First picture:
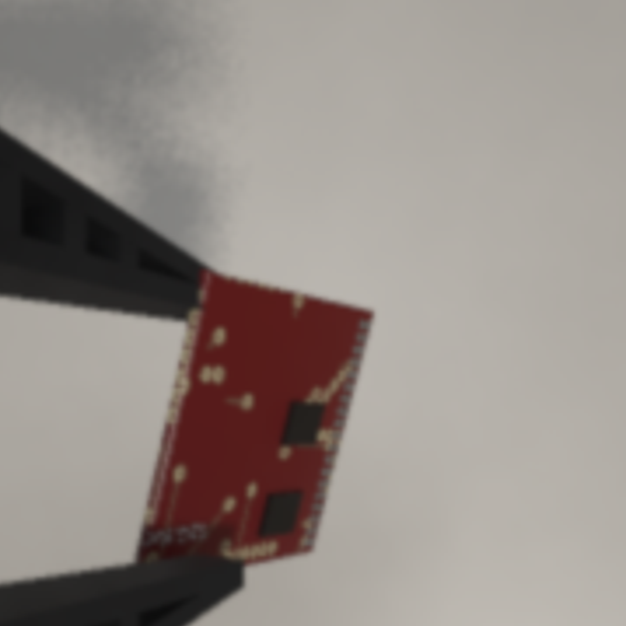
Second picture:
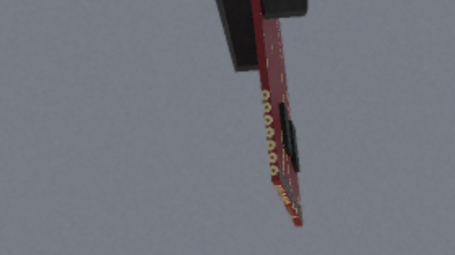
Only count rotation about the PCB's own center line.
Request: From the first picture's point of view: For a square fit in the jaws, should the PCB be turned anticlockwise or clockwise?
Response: anticlockwise

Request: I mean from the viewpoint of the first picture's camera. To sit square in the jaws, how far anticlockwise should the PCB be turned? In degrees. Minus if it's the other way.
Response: 16

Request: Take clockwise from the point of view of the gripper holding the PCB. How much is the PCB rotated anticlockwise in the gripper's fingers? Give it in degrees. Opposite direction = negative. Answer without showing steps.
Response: -16
